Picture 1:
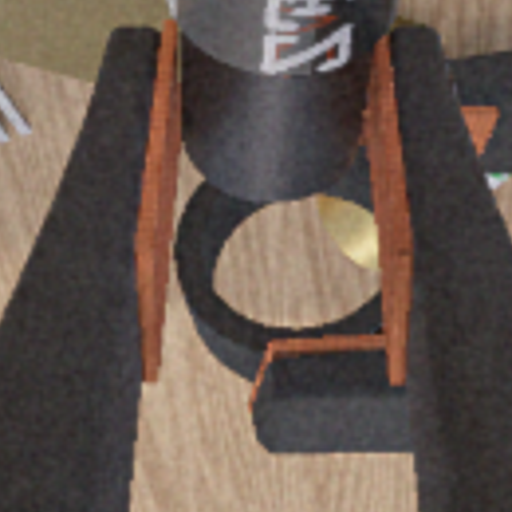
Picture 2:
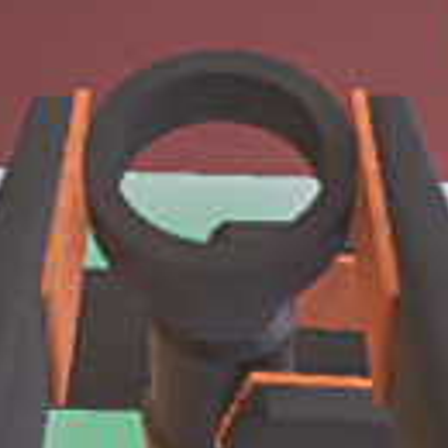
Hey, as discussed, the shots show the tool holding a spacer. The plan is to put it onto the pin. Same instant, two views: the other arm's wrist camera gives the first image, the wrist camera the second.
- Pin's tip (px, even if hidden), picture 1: [269, 137]
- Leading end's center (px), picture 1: [299, 237]
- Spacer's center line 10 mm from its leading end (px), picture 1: [307, 274]
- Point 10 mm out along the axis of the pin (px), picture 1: [266, 184]
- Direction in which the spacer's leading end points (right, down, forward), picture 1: [-0.12, -0.66, -0.74]
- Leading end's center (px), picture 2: [219, 201]
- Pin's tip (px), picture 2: [222, 294]
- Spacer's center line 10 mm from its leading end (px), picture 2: [219, 154]
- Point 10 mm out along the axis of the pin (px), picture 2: [222, 246]
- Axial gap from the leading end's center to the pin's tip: 23.8 mm
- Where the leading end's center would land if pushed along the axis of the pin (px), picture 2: [219, 322]
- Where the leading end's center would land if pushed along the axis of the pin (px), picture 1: [311, 130]
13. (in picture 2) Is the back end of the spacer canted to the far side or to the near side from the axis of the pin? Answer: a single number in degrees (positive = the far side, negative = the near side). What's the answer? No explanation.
-10
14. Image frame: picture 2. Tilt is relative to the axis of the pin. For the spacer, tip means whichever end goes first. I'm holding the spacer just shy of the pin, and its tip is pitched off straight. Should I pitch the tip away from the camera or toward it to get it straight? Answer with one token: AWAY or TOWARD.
TOWARD
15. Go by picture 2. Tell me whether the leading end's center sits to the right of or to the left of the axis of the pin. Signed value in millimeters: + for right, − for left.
-0.4
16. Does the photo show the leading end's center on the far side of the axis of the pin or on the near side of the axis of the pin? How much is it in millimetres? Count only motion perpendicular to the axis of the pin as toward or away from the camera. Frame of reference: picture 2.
5.3 mm to the near side
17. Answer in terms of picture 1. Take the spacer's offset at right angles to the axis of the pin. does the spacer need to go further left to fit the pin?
yes
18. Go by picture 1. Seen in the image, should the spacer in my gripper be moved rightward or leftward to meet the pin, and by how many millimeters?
Leftward, 5.0 mm
